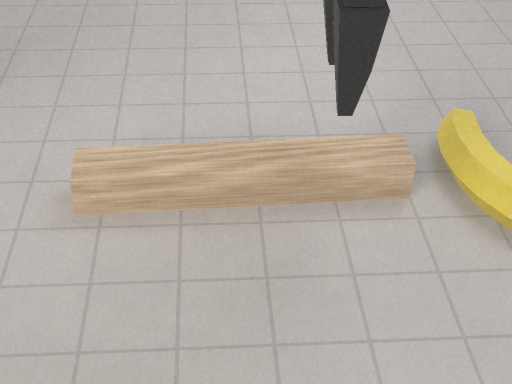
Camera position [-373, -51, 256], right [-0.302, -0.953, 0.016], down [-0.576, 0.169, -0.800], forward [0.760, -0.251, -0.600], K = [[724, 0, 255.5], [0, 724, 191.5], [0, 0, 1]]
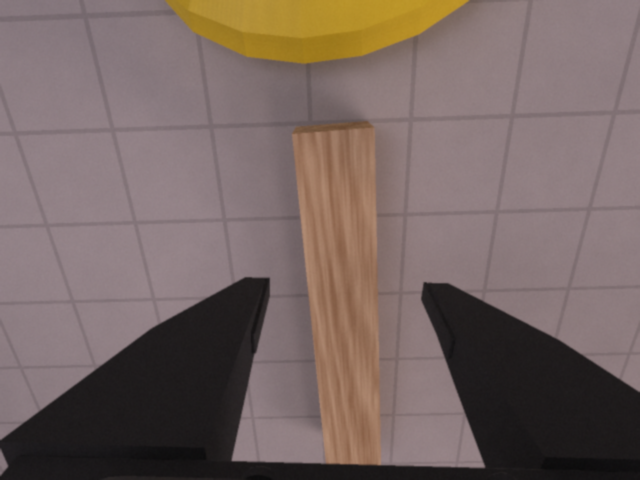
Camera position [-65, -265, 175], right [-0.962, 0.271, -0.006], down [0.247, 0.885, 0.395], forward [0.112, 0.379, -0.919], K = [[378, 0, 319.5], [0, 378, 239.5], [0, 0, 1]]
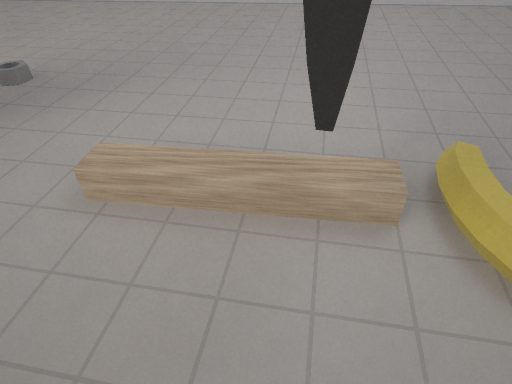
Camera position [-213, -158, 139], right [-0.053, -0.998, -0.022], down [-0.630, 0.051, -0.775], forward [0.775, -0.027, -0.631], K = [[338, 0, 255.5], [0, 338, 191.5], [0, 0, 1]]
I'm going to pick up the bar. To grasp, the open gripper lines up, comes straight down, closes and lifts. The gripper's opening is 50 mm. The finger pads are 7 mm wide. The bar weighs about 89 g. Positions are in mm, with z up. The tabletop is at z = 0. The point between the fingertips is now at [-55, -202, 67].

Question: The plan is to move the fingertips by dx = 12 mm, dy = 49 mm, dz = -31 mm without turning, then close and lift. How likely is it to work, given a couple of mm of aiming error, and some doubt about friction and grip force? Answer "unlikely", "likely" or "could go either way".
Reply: unlikely

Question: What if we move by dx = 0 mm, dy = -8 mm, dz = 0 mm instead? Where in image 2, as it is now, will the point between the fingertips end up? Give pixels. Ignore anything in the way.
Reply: [339, 267]

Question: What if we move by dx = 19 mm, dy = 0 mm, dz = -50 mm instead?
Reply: [299, 242]
